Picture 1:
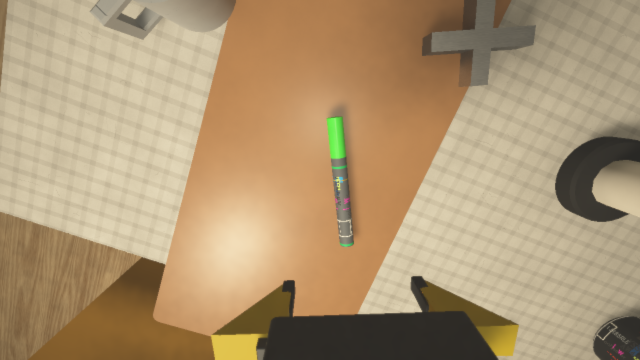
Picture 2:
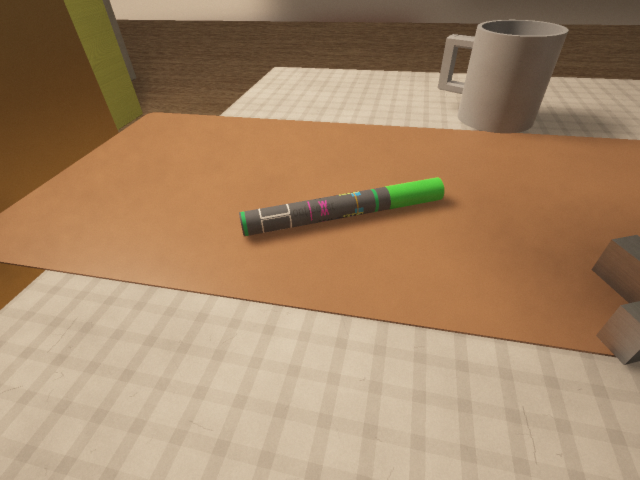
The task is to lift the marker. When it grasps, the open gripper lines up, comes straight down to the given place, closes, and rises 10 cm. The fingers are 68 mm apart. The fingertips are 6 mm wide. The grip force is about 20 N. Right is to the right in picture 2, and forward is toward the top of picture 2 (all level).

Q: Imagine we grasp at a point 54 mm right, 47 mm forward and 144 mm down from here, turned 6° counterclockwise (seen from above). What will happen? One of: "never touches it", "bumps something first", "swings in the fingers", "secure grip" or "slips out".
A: bumps something first
